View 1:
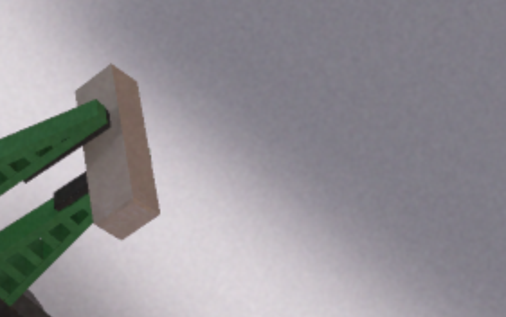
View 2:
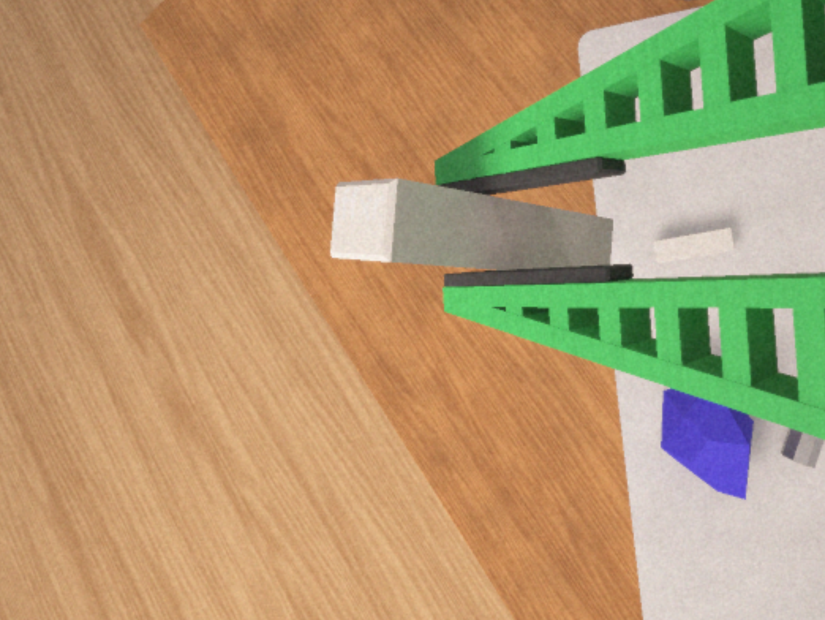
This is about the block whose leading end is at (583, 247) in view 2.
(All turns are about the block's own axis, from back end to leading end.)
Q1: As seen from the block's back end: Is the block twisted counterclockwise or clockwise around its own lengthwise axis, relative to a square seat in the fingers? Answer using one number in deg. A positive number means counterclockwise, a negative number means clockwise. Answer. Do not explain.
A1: -5

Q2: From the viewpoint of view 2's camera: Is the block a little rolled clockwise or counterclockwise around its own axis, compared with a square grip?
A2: Clockwise
